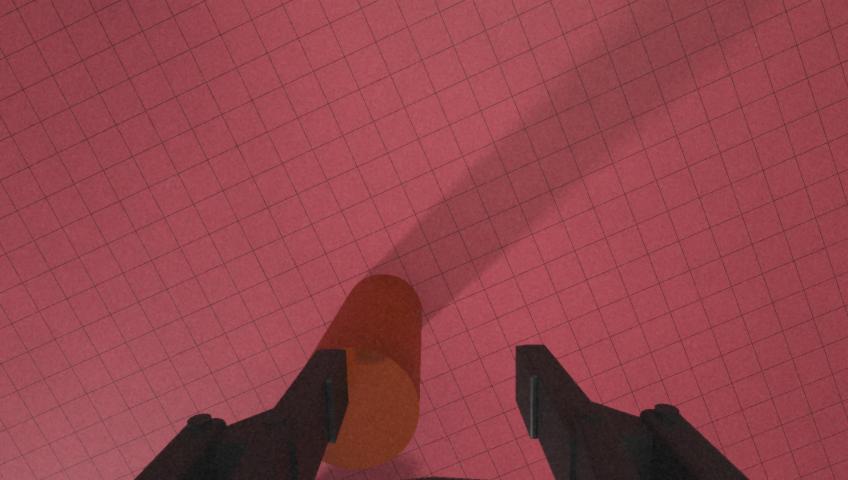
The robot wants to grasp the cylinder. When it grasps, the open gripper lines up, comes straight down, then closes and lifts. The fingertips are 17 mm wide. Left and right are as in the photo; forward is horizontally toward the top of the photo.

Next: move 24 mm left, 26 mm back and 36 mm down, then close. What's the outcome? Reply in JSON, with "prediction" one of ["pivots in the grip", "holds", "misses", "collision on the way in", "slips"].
{"prediction": "holds"}

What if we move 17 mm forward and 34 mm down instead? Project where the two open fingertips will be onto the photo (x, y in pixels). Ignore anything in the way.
(361, 292) and (499, 289)

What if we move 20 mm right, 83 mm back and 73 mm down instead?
(419, 478) and (525, 475)

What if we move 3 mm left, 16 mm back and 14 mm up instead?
(331, 453) and (513, 449)
